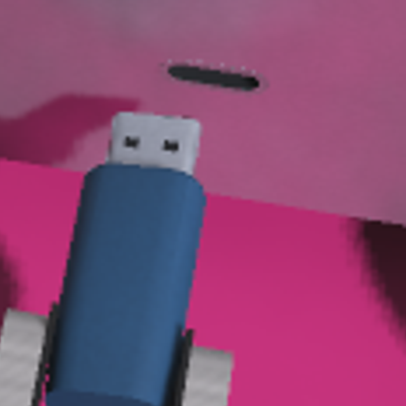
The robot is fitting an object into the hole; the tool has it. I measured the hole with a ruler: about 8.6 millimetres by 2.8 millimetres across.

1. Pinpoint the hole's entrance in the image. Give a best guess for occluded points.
[213, 77]
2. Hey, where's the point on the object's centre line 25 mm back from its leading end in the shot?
[113, 363]
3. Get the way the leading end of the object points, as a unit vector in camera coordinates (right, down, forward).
[0.20, -0.87, 0.45]
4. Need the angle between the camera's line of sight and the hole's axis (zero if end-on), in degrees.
59°
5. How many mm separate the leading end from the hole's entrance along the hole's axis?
6 mm
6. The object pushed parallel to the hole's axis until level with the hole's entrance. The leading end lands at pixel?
[165, 68]
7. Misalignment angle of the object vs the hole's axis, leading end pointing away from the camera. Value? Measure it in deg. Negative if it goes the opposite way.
0
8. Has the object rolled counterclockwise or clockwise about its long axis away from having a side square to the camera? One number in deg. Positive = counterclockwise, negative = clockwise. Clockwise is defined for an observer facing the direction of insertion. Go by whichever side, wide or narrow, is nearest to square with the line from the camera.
10
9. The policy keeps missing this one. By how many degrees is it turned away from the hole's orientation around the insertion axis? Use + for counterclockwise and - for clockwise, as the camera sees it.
11°
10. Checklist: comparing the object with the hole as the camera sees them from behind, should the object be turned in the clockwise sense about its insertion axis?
Yes
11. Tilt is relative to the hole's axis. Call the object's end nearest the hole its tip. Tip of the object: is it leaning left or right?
Right.
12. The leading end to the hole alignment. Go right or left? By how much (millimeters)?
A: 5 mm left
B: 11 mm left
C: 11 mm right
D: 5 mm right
D
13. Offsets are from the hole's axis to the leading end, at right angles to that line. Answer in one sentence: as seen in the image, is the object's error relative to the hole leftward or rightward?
Its error is leftward.
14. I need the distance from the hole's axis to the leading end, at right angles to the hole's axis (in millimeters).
5 mm
